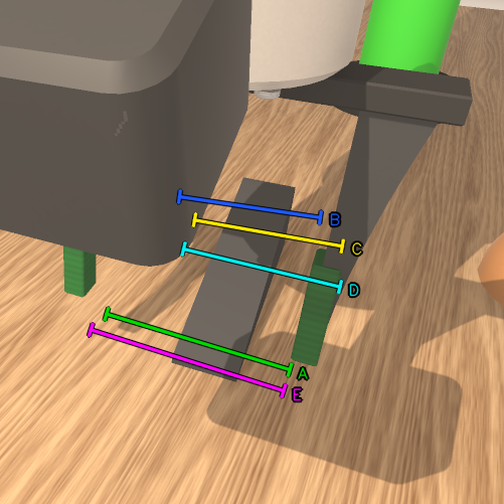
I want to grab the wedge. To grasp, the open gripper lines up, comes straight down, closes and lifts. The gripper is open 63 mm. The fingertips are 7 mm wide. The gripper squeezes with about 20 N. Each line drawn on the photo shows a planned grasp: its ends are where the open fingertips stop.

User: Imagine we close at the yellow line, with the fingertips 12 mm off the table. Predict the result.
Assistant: It's held firmly, and lifts cleanly.
